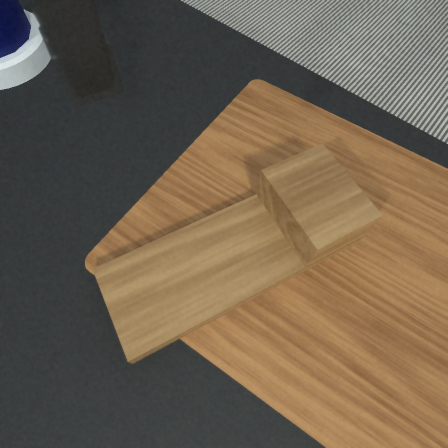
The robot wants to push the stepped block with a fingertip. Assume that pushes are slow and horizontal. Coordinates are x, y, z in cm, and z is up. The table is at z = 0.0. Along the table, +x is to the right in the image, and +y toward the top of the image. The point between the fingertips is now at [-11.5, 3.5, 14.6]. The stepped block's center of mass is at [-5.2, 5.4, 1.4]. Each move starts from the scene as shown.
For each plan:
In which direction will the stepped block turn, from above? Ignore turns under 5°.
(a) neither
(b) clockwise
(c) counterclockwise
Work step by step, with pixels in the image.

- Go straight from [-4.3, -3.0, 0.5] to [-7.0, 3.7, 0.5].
Center of mass: [264, 235]
Path: [286, 379] to [236, 264]
Looking along the push, its line passes 2.3 cm left of the center of mass.
Pushing on the left turns it clockwise.
Answer: b

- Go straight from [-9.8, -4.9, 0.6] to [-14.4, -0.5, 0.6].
Center of mass: [264, 235]
Path: [185, 418] to [108, 332]
Looking along the push, its line passes 10.6 cm left of the center of mass.
Pushing on the left turns it clockwise.
Answer: b

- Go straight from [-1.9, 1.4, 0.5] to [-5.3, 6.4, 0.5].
Center of mass: [264, 235]
Path: [320, 300] to [260, 227]
Looking along the push, its line passes 0.5 cm right of the center of mass.
Pushing on the right turns it counterclockwise.
Answer: c
